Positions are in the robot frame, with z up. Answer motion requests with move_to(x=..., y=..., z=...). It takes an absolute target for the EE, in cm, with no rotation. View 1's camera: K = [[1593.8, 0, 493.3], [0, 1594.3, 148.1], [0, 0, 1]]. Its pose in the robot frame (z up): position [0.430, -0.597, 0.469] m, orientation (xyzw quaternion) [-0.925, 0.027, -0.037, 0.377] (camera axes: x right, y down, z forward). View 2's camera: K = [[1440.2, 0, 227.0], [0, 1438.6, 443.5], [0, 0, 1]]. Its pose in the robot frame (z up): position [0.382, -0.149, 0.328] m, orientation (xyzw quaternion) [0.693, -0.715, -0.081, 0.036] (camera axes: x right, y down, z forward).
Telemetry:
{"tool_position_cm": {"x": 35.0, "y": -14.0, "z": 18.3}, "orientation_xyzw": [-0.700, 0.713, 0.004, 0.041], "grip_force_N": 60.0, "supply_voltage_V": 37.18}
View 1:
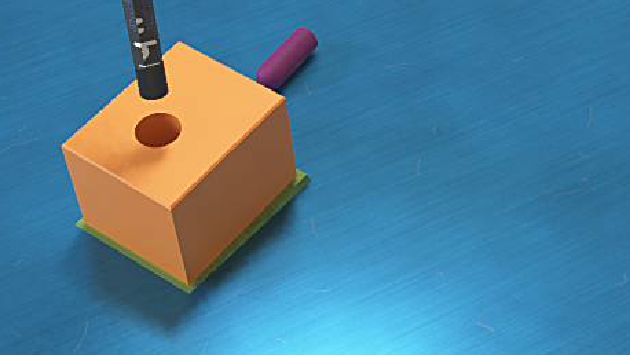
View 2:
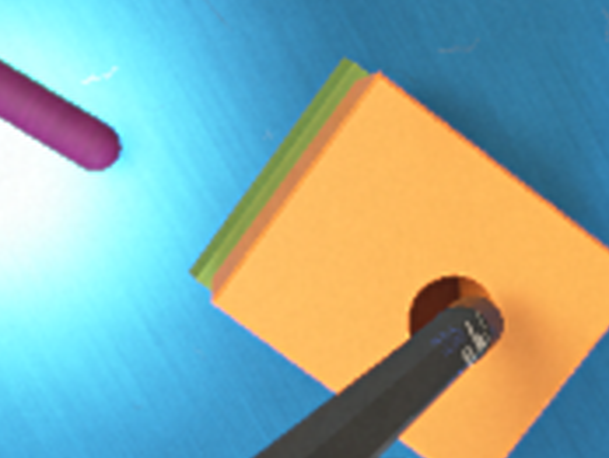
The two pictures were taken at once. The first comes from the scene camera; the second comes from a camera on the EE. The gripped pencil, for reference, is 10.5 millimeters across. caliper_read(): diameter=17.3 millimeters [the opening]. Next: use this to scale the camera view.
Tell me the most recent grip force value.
60.0 N
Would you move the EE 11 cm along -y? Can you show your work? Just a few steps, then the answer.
Now at {"x": 35.0, "y": -14.0, "z": 18.3}
Move by {"x": 0.0, "y": -11.0, "z": 0.0}
x: 35.0 + 0.0 = 35.0
y: -14.0 - 11.0 = -25.0
z: 18.3 + 0.0 = 18.3
So: move_to(x=35.0, y=-25.0, z=18.3)
